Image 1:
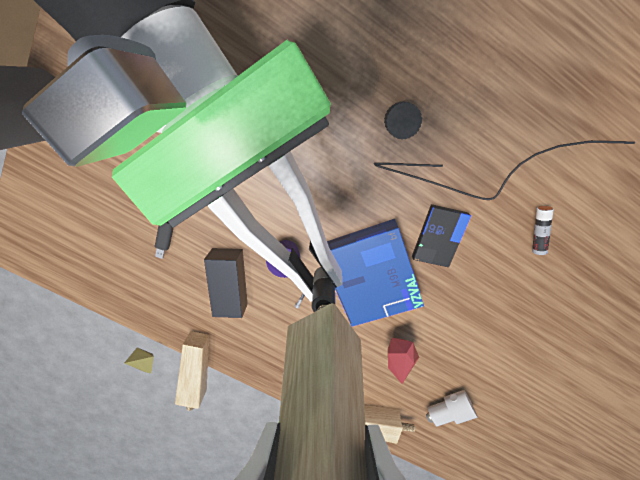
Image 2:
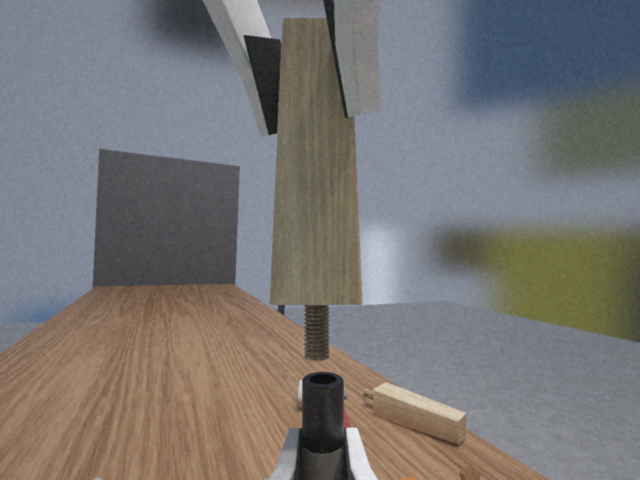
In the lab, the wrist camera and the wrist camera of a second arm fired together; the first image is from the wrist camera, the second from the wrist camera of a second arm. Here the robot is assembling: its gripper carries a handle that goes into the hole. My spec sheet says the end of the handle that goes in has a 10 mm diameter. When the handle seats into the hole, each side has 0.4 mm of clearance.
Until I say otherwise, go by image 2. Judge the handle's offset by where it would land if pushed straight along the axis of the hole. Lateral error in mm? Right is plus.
-2 mm
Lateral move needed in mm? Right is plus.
2 mm
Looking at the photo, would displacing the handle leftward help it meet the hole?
No
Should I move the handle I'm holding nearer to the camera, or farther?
I should move it farther.
